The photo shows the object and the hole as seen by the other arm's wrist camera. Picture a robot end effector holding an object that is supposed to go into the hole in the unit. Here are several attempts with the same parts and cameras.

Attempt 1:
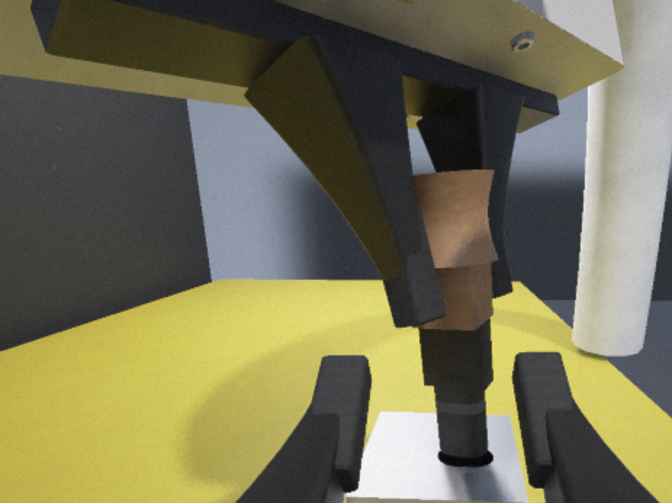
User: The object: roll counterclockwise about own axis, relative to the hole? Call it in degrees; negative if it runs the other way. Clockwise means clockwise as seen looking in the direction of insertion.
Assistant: -21
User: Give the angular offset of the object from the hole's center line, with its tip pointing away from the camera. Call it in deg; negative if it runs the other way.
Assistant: 1
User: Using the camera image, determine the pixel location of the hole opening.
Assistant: [465, 456]

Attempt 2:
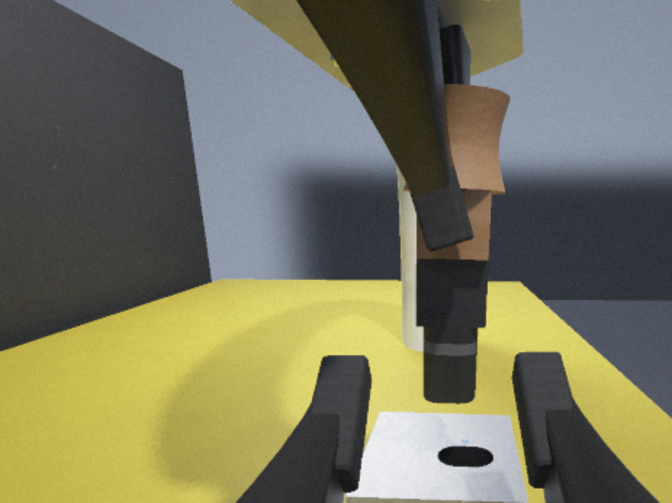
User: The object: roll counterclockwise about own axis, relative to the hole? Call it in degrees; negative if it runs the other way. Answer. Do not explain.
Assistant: 1
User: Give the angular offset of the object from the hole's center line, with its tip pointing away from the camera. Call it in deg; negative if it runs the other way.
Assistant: -2
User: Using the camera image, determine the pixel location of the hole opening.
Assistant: [465, 456]

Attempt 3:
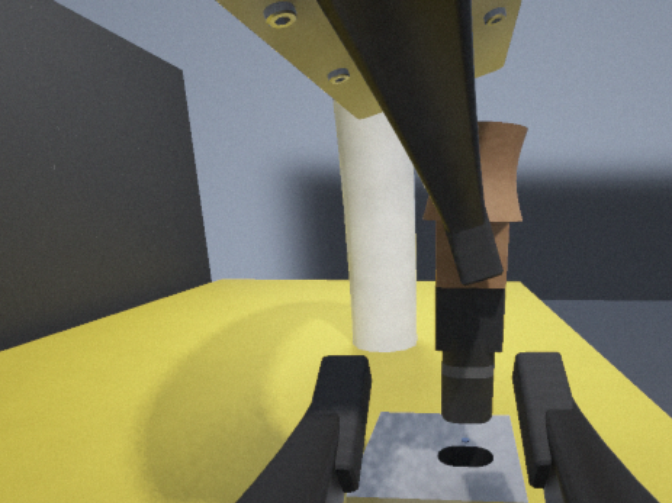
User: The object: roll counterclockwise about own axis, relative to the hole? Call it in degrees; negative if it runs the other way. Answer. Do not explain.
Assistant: 0
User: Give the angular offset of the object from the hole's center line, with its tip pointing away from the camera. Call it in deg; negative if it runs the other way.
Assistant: 0
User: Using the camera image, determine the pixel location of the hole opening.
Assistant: [465, 456]
